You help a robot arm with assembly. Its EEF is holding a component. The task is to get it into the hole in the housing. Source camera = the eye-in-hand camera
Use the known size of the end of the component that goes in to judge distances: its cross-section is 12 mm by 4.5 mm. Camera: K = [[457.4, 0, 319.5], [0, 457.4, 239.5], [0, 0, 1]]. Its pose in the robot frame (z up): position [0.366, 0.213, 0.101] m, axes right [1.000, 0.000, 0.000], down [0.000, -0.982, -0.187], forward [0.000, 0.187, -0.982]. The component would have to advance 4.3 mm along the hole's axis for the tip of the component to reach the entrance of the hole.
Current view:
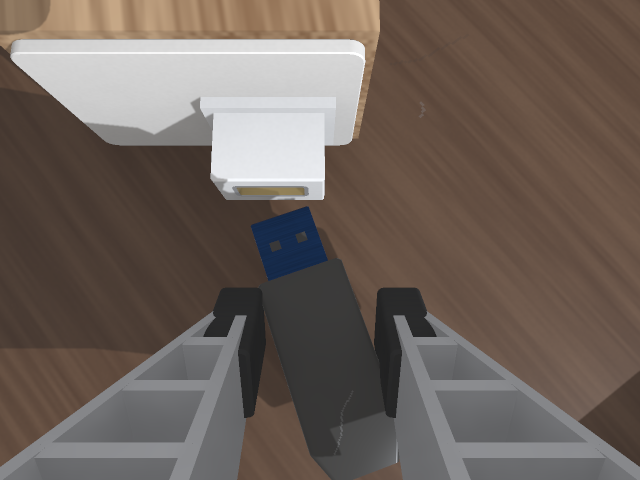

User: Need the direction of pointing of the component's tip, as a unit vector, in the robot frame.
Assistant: [-0.33, 0.94, -0.06]

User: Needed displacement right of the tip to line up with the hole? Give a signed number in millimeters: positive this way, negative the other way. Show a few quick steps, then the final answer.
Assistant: Tip at (280, 218), hole at (271, 191)
Gap along the axis ≈ 4.3 mm
Pushed straight in, it lands at (280, 197)
Its miss has a component of 9.5 px right
Scale that way ≈ 5.1 px/mm
Offset = 9.5 / 5.1 = 1.9 mm
=> -1.9

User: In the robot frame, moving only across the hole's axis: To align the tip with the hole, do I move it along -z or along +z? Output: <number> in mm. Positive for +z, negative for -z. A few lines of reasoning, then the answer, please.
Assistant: Move right ≈ -1.9 mm, along [1.00, 0.00, -0.10]
Move farther from the camera ≈ -4.0 mm, along [-0.10, 0.00, -1.00]
z: -1.9 × -0.1 + -4.0 × -1.0 = 4.2 mm
=> 4.2

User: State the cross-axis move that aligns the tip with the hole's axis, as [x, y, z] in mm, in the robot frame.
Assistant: [-1.4, 0.0, 4.2]

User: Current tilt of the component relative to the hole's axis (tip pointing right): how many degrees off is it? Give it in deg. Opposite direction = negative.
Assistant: -19

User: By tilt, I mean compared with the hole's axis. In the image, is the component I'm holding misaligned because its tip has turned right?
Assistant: No

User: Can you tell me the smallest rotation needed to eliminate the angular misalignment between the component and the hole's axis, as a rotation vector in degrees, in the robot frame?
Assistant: [3, 0, -19]

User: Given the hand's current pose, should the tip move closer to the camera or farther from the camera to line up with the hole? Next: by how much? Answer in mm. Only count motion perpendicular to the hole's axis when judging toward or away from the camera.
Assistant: closer, 4.0 mm

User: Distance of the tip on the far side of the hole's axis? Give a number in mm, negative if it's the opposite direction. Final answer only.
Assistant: 4.0

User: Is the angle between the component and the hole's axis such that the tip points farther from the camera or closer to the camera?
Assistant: farther

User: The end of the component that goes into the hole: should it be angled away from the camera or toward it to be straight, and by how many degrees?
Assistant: Toward the camera, 6°
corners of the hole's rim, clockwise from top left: (235, 187), (304, 187), (304, 195), (240, 195)
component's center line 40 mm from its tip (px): (349, 419)
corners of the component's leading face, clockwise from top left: (249, 224), (308, 205), (309, 212), (253, 230)
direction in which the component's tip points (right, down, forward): [-0.33, -0.91, 0.23]
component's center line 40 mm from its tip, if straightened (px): (276, 430)
